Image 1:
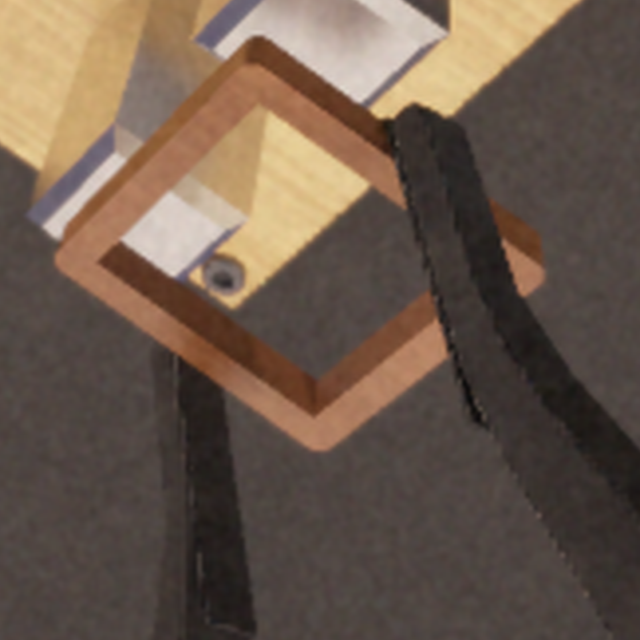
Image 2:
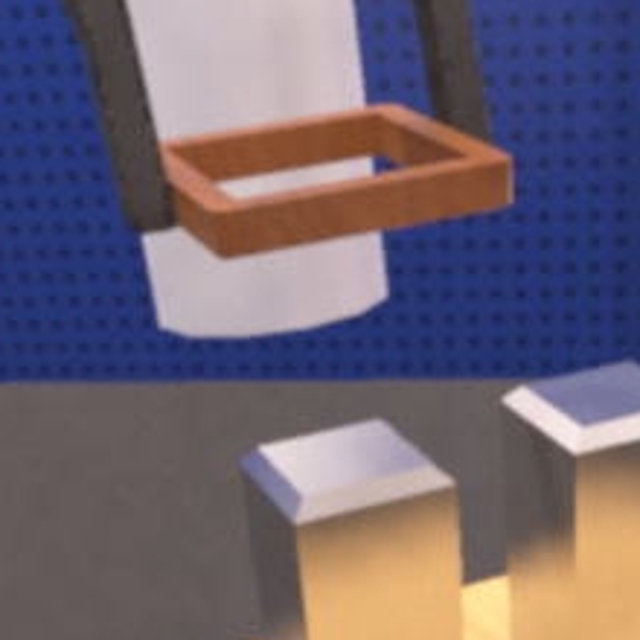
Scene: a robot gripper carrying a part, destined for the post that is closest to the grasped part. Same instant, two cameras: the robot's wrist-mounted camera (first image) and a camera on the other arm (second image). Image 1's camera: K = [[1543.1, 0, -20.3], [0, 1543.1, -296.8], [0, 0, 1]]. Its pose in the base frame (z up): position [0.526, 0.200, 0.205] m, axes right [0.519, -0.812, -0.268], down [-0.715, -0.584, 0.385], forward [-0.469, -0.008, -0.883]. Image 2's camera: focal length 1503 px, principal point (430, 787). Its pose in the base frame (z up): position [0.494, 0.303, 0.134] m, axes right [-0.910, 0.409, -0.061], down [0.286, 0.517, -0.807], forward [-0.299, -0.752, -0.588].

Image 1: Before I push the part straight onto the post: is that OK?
Yes. It's lined up and straight, so slide it straight on.

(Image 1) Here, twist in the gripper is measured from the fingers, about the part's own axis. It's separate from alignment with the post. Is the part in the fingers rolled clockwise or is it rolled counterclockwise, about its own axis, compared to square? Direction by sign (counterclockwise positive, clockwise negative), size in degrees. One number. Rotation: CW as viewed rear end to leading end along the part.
0
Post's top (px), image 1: (315, 48)
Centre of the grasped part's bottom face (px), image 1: (291, 232)
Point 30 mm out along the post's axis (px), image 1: (290, 242)
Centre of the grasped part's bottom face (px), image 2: (316, 197)
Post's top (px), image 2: (343, 456)
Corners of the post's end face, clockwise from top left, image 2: (257, 447), (379, 419), (431, 465), (303, 496)
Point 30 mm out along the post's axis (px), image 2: (315, 185)
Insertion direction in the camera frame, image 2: [0.06, 0.81, 0.59]
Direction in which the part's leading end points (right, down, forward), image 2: [0.06, 0.81, 0.59]
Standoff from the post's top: 28.8 mm
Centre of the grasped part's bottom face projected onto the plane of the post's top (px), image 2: (343, 456)
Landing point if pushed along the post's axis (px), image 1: (315, 48)
